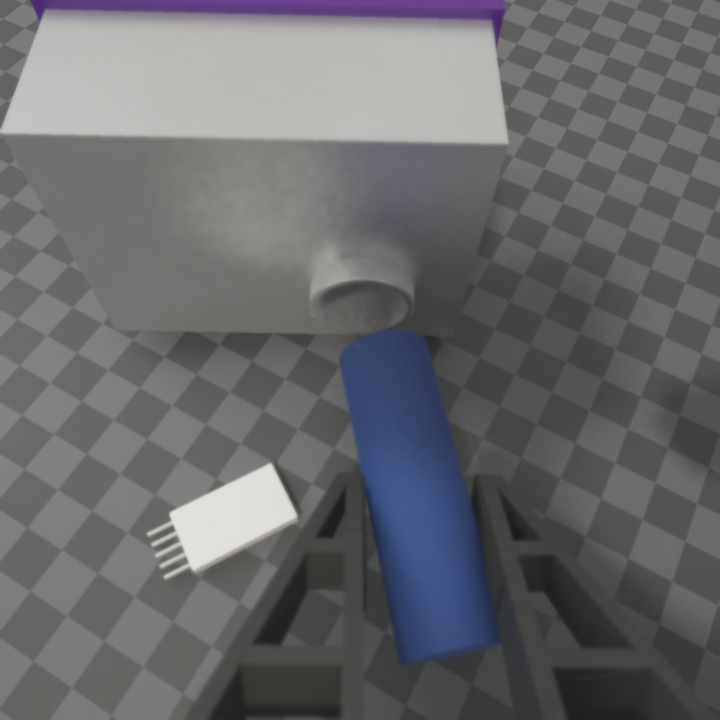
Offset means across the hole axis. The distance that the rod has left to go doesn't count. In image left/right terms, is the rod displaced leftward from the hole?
No
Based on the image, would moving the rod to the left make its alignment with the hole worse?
No
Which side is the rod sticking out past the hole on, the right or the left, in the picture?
right
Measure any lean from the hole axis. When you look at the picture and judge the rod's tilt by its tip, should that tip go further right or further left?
The tip should go further right.
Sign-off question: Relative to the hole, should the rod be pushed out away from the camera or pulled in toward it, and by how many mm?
In toward the camera, 2.5 mm
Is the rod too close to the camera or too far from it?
Too far
